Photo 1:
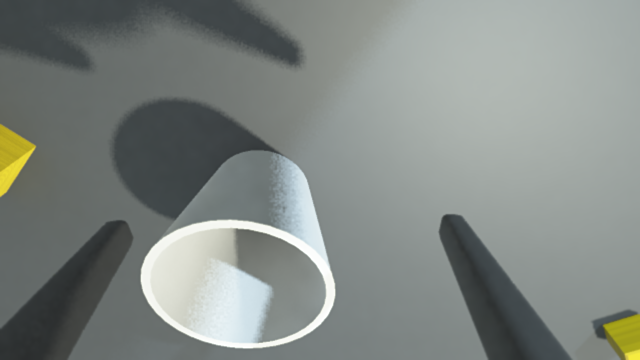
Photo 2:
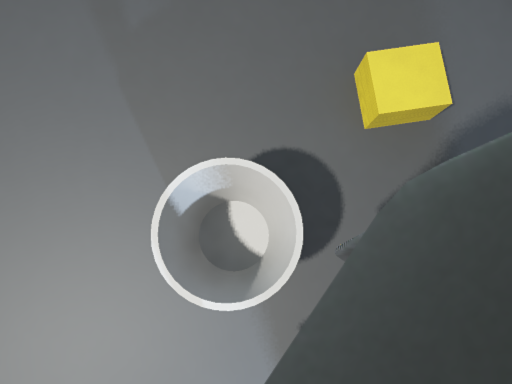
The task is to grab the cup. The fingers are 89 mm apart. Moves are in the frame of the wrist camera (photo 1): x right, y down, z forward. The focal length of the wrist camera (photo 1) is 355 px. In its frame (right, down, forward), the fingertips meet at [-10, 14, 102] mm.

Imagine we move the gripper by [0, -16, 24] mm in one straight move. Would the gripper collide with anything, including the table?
No.

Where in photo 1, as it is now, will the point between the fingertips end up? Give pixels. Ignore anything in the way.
[291, 173]

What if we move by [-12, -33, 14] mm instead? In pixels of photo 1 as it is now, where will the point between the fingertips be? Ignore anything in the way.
[253, 119]

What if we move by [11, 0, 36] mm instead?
[322, 215]

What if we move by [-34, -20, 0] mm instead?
[168, 159]

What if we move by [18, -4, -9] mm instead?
[348, 217]
